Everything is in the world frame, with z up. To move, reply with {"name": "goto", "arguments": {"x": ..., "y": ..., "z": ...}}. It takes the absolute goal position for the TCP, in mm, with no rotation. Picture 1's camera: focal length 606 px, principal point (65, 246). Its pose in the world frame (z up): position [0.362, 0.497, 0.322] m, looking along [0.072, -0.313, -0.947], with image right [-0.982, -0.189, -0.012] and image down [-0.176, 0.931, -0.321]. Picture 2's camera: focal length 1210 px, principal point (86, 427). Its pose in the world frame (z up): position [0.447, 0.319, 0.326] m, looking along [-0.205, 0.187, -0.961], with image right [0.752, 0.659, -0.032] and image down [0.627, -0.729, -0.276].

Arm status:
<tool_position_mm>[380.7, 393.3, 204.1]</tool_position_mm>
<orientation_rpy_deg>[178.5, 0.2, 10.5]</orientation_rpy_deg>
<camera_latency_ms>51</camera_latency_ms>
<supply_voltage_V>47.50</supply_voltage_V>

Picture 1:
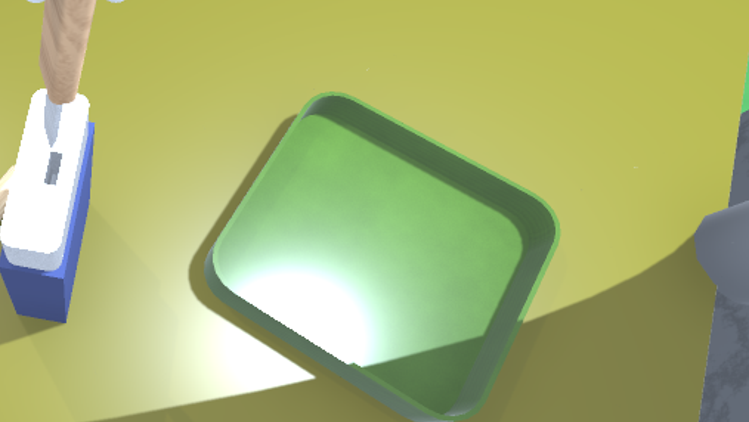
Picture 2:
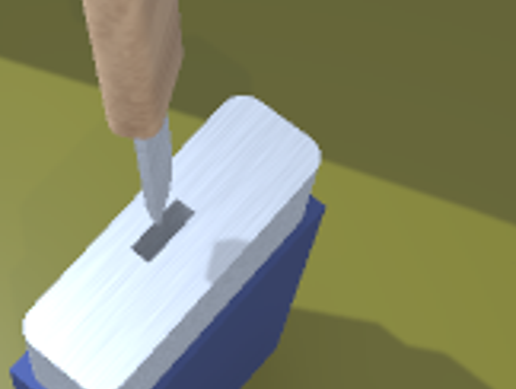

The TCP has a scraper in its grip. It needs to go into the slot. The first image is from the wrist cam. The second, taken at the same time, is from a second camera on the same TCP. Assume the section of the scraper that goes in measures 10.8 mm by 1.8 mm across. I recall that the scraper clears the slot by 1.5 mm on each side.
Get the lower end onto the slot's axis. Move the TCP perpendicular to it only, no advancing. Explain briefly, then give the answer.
Now at [380.7, 393.3, 204.1]
Move by [-1.8, 2.9, 0.0]
x: 380.7 - 1.8 = 378.9
y: 393.3 + 2.9 = 396.2
z: 204.1 + 0.0 = 204.1
Answer: {"name": "goto", "arguments": {"x": 378.9, "y": 396.2, "z": 204.1}}
